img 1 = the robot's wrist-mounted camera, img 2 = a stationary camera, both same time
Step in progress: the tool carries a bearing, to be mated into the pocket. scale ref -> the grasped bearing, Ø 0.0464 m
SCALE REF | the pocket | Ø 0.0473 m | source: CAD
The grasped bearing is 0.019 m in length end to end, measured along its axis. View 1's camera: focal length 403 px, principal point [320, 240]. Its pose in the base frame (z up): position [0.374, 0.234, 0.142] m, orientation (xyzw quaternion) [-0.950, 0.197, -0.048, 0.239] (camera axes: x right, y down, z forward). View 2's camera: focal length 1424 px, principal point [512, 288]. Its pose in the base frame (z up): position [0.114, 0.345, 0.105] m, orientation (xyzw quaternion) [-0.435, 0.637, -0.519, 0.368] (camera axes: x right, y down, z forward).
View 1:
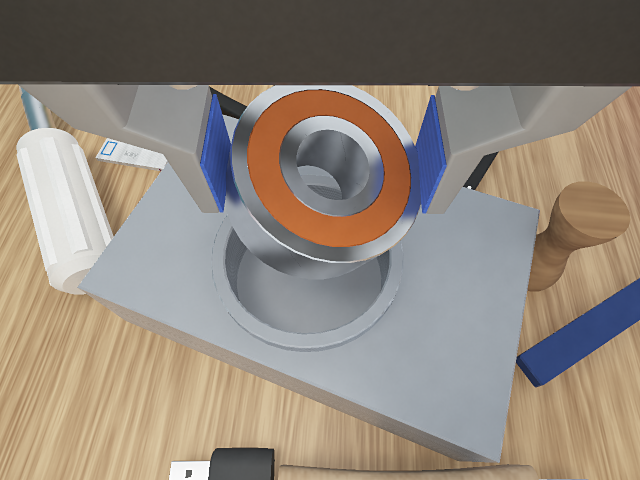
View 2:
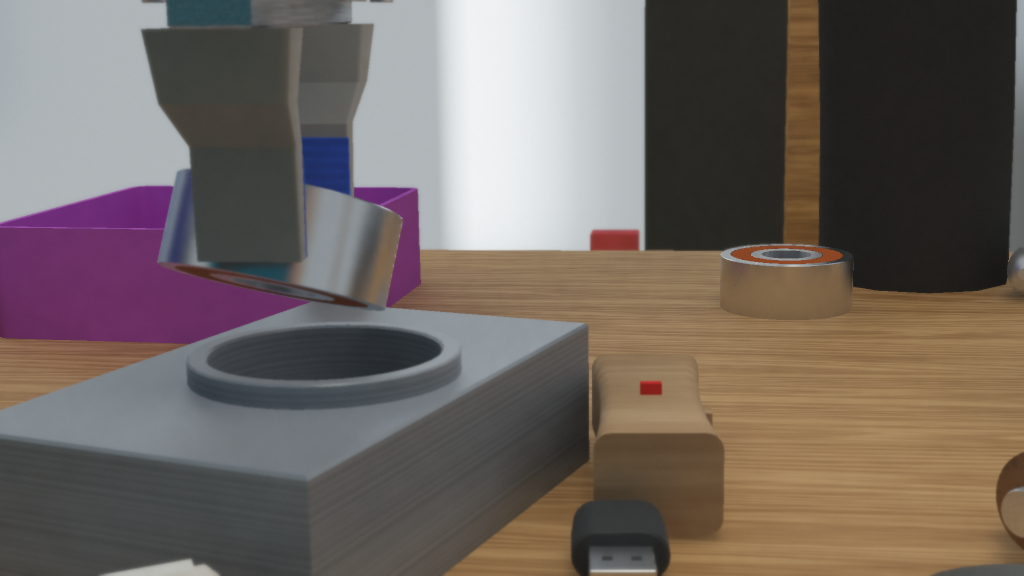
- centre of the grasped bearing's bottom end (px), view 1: [311, 195]
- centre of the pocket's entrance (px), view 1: [307, 251]
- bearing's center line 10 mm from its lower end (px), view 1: [322, 180]
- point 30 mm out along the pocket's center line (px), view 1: [303, 190]
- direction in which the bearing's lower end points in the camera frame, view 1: [-0.29, 0.28, 0.92]
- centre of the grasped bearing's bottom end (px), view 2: [272, 287]
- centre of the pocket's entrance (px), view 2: [325, 350]
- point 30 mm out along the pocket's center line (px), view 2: [319, 203]
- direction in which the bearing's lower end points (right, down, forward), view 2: [-0.19, 0.98, -0.10]
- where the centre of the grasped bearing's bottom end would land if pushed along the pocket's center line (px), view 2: [275, 348]
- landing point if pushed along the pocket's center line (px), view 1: [312, 219]
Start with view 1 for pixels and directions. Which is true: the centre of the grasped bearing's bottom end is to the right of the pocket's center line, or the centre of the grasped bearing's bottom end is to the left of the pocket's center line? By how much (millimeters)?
2.0 mm right
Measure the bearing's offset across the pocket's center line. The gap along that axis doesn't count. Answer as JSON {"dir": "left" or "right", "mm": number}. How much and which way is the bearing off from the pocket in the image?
{"dir": "right", "mm": 2.0}
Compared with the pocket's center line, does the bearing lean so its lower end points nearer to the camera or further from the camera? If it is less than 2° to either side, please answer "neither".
further
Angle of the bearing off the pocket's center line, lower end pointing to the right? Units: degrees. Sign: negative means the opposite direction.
-16
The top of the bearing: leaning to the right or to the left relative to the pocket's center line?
right
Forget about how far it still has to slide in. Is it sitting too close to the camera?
No
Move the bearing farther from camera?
No
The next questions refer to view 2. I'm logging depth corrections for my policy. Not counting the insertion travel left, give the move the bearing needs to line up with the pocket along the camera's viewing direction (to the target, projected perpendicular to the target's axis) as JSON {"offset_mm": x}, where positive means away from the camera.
{"offset_mm": -3.5}
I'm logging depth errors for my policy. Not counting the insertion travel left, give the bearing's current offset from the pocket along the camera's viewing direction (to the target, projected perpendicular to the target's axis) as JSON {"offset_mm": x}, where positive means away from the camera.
{"offset_mm": 3.5}
